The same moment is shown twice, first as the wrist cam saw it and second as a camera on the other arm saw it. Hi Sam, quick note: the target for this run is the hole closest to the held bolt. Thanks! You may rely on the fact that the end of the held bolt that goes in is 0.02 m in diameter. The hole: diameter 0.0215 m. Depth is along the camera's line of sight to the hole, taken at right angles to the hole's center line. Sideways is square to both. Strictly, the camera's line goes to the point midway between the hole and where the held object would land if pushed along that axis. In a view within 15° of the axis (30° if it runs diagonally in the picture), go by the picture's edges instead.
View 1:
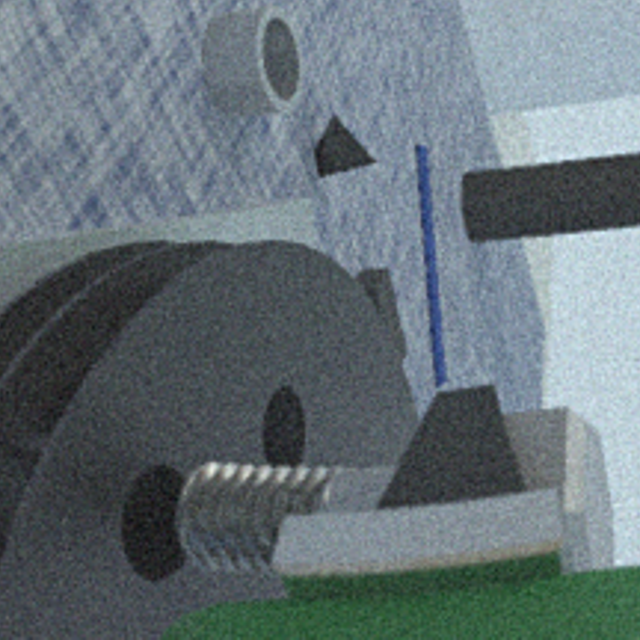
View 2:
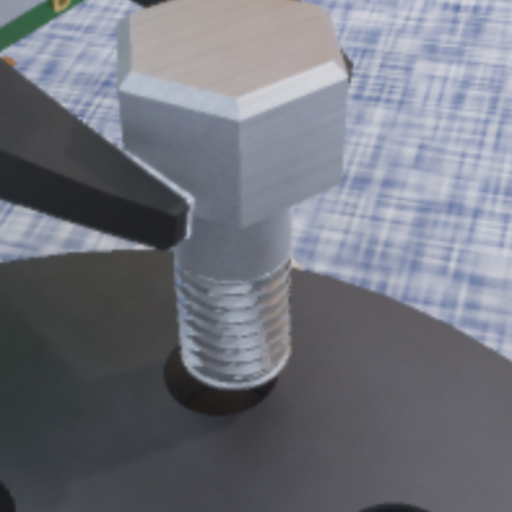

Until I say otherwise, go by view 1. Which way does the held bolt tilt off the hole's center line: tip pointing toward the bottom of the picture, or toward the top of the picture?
Down

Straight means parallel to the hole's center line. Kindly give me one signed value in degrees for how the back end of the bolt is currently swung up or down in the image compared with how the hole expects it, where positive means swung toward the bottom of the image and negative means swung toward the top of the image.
-3°

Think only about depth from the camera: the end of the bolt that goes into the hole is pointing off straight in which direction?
Away from the camera

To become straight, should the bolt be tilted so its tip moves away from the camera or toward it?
It should be tilted so its tip moves toward the camera.

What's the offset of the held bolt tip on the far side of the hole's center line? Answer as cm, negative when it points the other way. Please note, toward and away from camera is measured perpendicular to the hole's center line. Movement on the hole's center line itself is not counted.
0.25

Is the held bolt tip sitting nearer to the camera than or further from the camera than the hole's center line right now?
Further
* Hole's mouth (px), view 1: (160, 523)
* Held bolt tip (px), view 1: (208, 516)
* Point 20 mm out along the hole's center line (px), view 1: (267, 541)
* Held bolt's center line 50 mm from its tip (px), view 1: (509, 522)
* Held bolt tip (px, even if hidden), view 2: (234, 351)
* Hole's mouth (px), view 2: (221, 369)
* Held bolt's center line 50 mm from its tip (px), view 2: (230, 115)
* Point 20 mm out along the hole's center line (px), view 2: (213, 294)
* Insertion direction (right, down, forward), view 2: [0.05, 0.70, 0.72]
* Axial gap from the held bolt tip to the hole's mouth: 0.75 cm
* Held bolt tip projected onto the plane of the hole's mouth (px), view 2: (237, 378)
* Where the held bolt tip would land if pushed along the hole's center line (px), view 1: (170, 510)

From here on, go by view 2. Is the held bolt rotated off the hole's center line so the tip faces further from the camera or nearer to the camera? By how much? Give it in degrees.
Nearer, 3°
